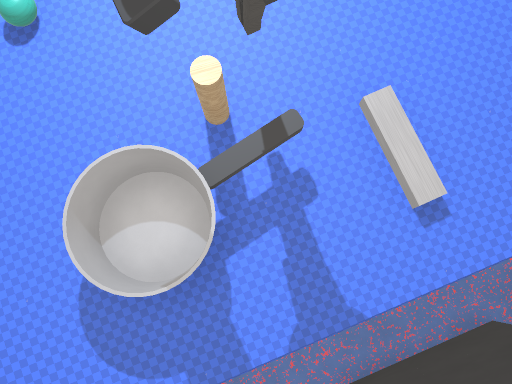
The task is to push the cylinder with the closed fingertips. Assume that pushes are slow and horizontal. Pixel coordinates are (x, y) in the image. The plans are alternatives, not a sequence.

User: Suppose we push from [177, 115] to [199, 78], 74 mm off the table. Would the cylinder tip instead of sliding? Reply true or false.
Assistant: true

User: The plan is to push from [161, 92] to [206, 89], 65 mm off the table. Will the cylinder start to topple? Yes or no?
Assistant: Yes
